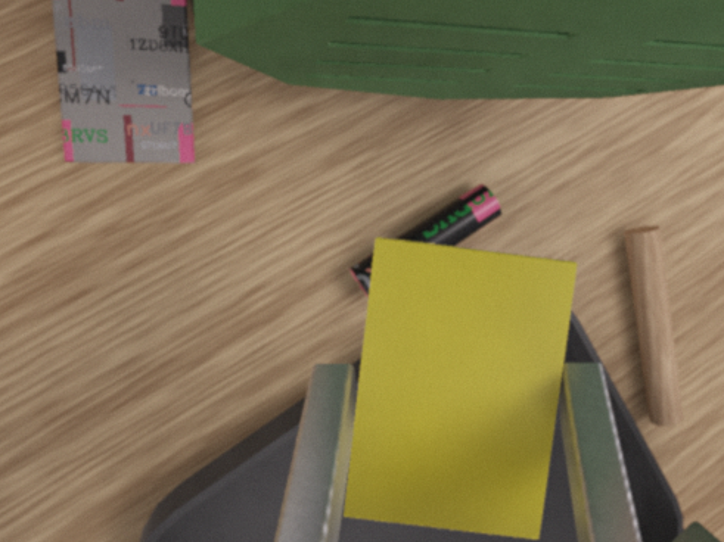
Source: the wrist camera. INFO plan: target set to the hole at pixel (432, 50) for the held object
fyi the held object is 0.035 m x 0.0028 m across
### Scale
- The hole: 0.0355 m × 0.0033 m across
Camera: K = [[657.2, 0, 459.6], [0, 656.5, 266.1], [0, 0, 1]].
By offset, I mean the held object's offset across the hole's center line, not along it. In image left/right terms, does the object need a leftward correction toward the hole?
Yes
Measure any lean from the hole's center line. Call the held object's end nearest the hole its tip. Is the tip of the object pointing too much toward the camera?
No
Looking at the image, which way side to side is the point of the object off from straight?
Right
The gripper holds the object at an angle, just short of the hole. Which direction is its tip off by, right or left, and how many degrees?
Right, 7 degrees
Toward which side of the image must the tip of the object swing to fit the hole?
Left
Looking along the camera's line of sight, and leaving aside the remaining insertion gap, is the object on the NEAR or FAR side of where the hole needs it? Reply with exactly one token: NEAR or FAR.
NEAR
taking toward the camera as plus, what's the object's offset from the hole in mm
+7.5 mm
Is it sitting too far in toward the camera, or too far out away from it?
Too far in toward the camera
